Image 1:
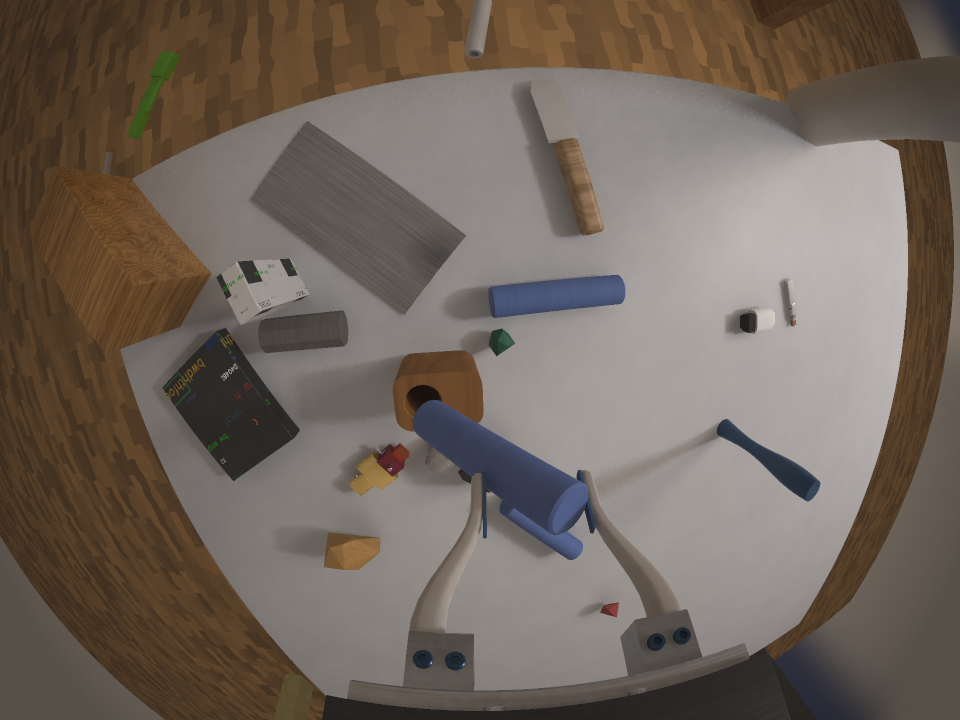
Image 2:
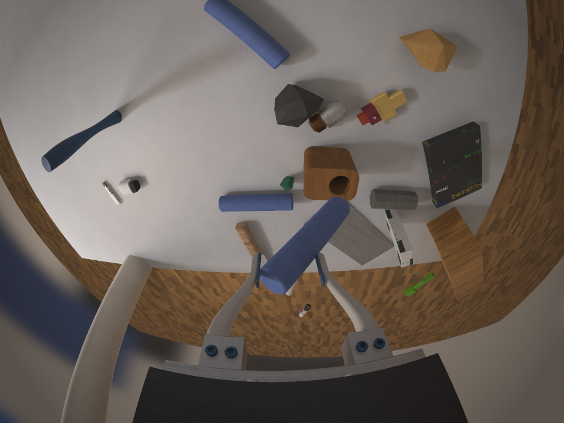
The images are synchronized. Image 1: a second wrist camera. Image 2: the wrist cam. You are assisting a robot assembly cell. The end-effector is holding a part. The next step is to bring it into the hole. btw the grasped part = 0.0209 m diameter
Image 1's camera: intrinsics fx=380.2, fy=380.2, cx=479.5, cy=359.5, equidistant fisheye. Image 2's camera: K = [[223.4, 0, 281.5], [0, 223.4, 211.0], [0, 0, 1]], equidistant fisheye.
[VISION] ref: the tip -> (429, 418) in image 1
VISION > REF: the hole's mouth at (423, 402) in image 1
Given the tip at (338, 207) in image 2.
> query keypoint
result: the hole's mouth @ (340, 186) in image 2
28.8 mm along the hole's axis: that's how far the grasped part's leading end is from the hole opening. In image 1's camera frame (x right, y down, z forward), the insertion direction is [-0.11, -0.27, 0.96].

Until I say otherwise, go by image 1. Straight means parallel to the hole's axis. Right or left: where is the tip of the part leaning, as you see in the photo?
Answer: left
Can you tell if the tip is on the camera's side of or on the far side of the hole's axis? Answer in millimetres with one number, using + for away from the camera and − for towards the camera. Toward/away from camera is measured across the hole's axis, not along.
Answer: -3.3
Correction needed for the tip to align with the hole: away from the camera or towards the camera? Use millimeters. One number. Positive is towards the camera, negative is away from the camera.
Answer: -3.3
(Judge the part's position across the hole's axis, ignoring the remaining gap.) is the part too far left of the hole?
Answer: no
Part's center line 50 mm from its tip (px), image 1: (492, 460)
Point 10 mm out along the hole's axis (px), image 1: (422, 409)
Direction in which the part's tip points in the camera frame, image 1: [-0.61, -0.23, 0.76]
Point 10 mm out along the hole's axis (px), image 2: (341, 192)
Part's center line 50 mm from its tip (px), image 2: (309, 241)
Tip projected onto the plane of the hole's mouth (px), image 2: (335, 188)
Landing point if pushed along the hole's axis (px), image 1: (430, 398)
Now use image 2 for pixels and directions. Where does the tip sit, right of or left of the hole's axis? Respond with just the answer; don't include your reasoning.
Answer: Left
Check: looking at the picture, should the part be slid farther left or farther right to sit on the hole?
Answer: Farther right
